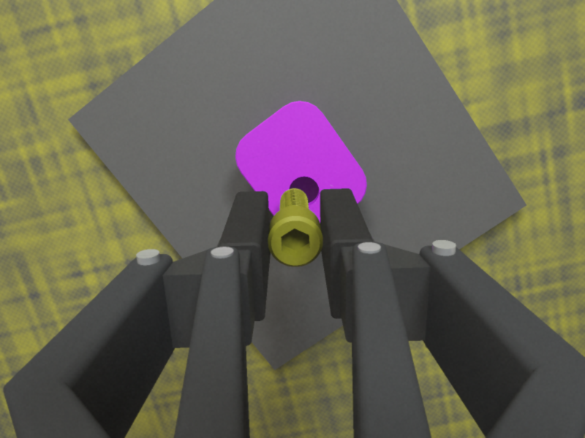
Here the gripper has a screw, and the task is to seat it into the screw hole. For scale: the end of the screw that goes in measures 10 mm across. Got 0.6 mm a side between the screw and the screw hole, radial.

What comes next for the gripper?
Tilt the screw's tail end 6° up in the image, pivoting on its tip. Shift the screw 3.6 mm right and 2.0 mm up in the image. Then slide it straight in.

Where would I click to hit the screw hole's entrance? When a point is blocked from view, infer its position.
(304, 191)

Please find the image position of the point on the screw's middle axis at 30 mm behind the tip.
(295, 233)

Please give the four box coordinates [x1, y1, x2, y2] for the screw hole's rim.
[288, 176, 319, 206]

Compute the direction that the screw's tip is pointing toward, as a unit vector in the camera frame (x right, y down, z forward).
[-0.01, -0.34, 0.94]

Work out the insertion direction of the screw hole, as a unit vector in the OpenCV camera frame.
[0.01, -0.24, 0.97]

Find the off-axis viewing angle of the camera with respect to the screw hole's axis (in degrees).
11°

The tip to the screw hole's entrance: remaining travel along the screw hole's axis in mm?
Can't tell exactly when looking along the axis: probably 0 to 17 mm. A look from the side would help.

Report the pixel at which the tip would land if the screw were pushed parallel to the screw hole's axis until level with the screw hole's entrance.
(294, 196)
